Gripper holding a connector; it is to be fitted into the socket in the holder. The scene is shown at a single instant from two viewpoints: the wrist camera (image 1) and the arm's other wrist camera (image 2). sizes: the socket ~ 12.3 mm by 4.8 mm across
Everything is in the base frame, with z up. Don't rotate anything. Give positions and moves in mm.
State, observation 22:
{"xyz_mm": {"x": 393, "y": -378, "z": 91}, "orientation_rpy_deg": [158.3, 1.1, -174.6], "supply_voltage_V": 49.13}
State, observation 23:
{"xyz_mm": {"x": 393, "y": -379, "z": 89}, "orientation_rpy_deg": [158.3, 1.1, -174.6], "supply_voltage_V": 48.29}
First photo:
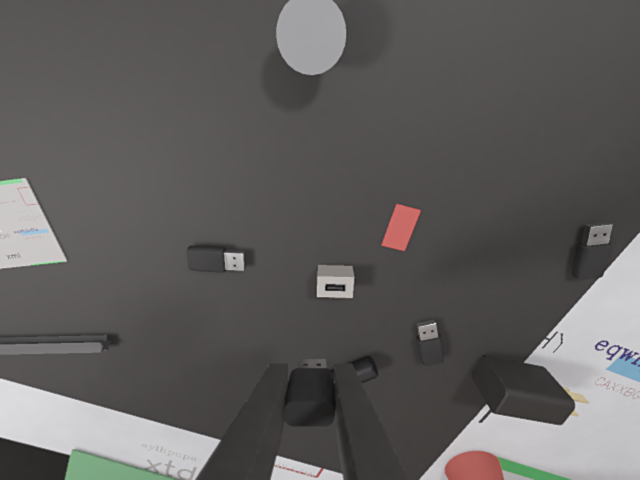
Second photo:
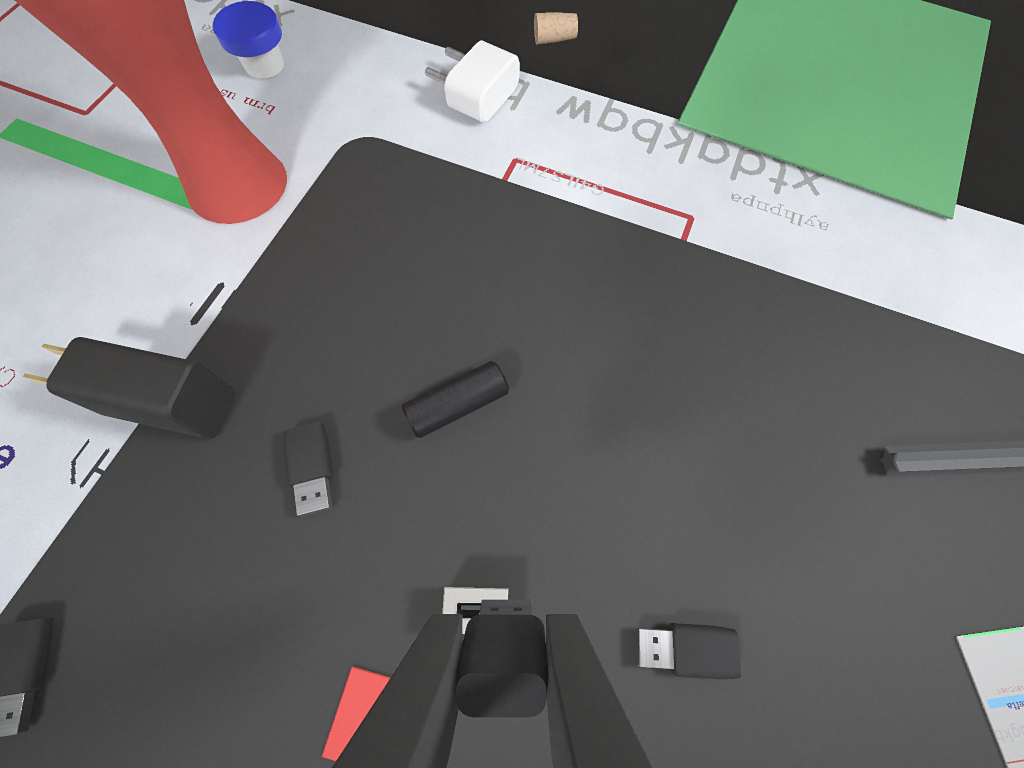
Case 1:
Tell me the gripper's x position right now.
393 mm
